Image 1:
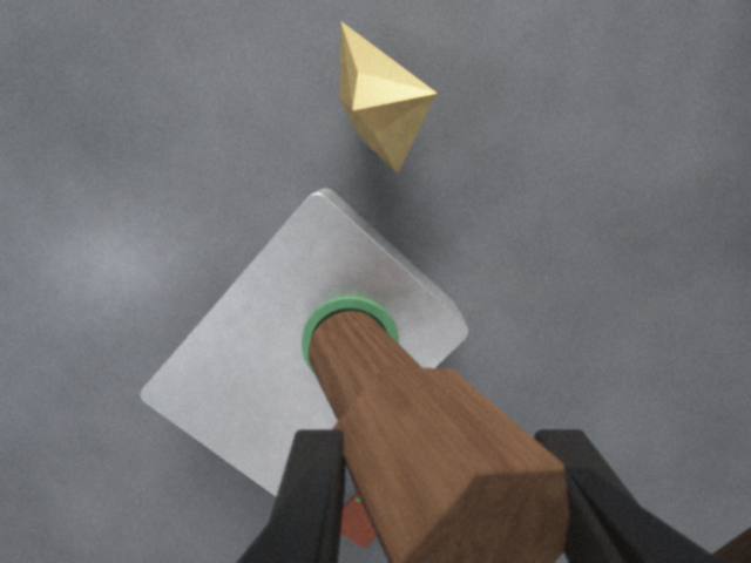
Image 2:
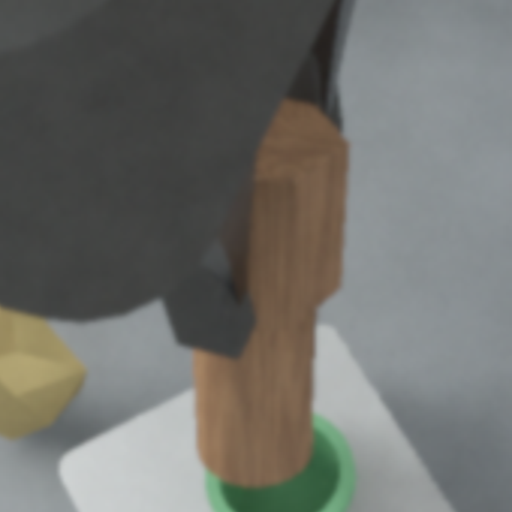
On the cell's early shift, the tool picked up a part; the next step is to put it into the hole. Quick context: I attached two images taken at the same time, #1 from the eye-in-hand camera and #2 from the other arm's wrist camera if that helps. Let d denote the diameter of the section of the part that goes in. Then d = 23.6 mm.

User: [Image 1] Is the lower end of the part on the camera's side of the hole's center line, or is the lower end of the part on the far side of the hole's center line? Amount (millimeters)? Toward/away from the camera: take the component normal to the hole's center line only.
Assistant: 4 mm to the camera's side
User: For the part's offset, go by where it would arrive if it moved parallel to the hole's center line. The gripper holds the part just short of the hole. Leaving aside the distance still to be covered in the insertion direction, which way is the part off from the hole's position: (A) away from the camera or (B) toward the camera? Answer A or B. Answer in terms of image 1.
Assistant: B
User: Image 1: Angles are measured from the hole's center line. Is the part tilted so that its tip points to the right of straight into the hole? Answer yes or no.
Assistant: no
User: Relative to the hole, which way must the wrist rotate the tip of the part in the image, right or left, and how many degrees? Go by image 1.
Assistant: Right, 21 degrees
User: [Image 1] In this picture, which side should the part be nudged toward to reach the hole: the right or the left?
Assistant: It should be nudged toward the right.
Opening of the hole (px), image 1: (350, 345)
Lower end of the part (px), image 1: (347, 348)
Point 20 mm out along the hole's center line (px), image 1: (346, 375)
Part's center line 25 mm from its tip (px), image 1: (377, 390)
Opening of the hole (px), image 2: (278, 473)
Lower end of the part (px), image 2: (254, 445)
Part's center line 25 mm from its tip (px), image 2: (254, 349)
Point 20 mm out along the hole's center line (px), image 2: (265, 426)
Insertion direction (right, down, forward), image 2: [0.00, 0.48, 0.88]
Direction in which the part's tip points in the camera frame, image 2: [-0.11, 0.75, 0.65]
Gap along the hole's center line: 11 mm
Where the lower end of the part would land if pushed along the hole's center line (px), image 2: (261, 469)
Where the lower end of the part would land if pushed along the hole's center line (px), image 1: (349, 334)
